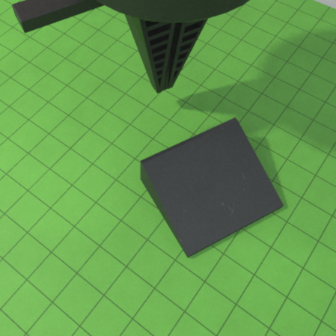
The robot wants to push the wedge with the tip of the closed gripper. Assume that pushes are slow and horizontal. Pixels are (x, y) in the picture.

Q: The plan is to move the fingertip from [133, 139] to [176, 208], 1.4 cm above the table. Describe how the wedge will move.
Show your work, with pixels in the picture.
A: In the picture, it goes mostly down.
The center of mass is at [205, 178]. Projected to the push's height, it's at [207, 171].
The push's line passes left of the center of mass.
Pushing down, left of the center of mass, turns it counterclockwise.
Answer: It slides, and turns counterclockwise by about 40° (seen from above).
